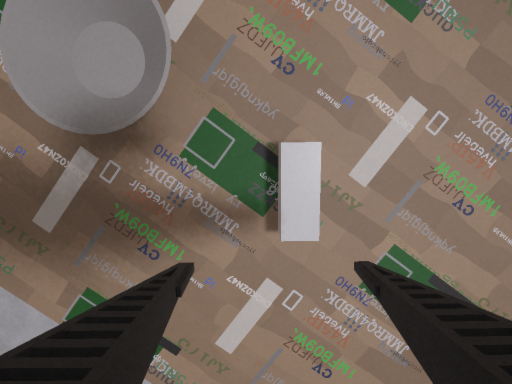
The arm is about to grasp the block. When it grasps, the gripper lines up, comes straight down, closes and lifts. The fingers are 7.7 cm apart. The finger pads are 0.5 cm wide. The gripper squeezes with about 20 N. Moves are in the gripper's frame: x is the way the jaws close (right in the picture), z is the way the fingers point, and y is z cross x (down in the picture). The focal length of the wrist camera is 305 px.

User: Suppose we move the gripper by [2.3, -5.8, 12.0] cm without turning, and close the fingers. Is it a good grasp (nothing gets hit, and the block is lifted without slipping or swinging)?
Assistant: Yes.

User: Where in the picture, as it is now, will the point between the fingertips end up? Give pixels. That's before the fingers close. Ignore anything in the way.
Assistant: [293, 145]

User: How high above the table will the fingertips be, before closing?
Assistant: 0.7 cm

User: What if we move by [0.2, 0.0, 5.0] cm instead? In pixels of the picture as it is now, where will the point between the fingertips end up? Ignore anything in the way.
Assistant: [273, 235]

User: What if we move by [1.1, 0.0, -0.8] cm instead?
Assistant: [299, 272]

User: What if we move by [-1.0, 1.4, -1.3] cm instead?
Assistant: [252, 307]

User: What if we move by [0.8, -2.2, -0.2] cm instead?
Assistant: [292, 222]
